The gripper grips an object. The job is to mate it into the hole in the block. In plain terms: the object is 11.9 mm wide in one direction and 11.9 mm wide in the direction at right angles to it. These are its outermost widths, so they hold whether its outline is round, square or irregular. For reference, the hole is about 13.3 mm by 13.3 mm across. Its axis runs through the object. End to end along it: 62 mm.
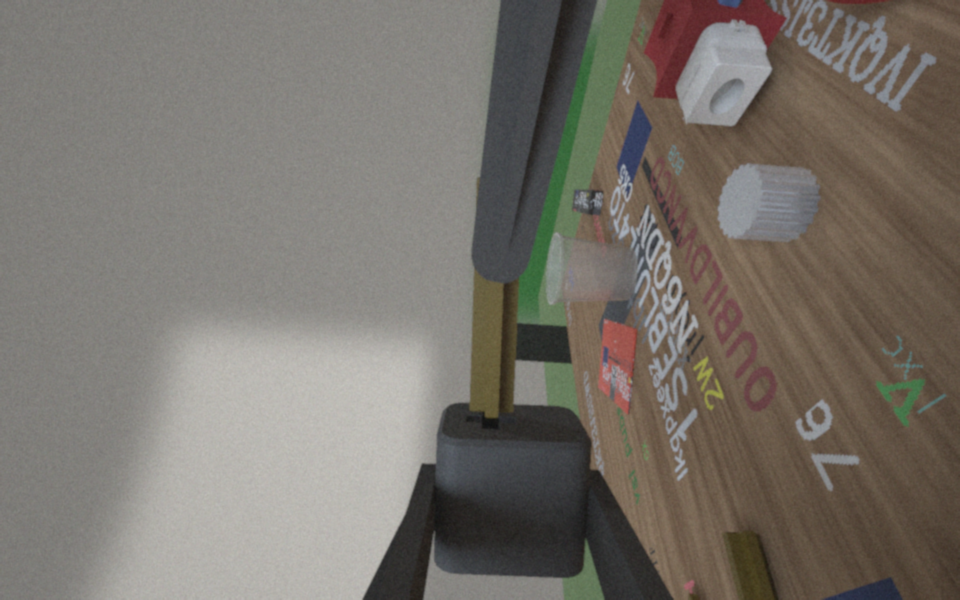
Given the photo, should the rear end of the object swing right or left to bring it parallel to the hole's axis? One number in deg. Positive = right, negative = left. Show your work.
Leading end at (491, 410)
30 mm back along its center line: (495, 301)
If it were straight, that would be at (495, 301)
The difference has a component of 0.0 px left
At about 3.75 px/mm, that's 0.0 / 3.75 = 0.0 mm
Its rear end leans asin(0.0 / 30) = 0° that way
Final answer: 0
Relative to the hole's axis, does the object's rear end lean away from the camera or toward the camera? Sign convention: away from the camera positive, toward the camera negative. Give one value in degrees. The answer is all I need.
0
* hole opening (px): (490, 419)
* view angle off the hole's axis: 68 deg
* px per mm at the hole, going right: 3.6
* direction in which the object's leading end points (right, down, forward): [-0.03, 0.99, 0.12]
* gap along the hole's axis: 2.5 mm
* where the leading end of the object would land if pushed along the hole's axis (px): (490, 419)
